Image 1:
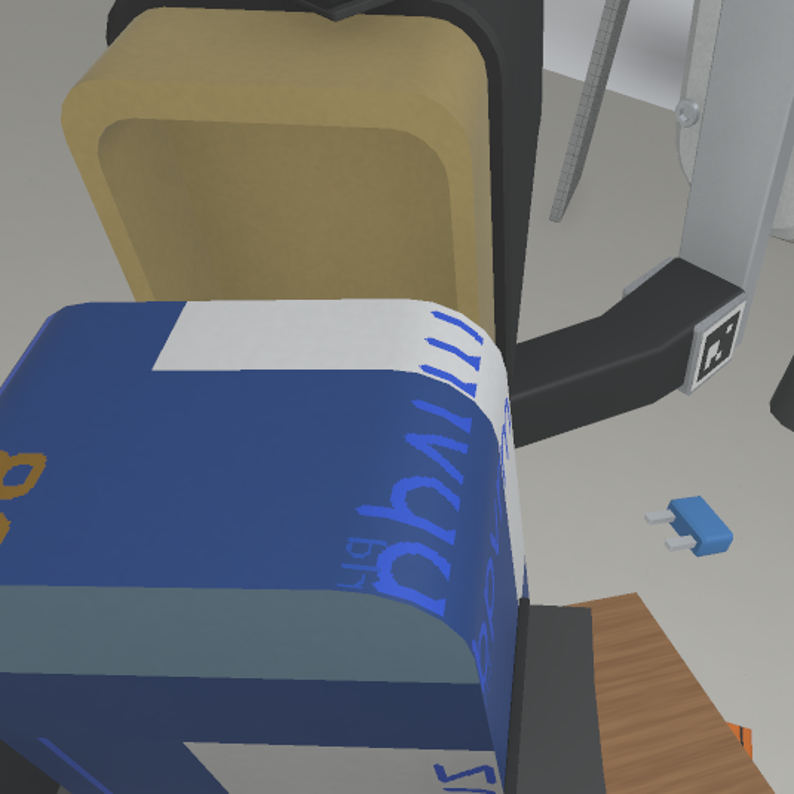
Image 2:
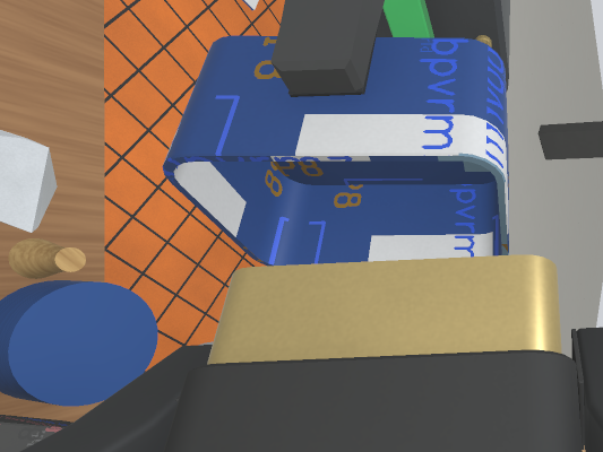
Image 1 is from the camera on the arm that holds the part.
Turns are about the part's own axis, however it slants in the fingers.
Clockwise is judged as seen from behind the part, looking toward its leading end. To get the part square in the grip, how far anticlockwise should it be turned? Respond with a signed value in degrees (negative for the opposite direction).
-4
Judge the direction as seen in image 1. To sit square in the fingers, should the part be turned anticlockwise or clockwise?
Clockwise
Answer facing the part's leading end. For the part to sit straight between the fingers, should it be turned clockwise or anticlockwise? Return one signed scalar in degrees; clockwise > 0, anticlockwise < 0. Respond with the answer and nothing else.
-4
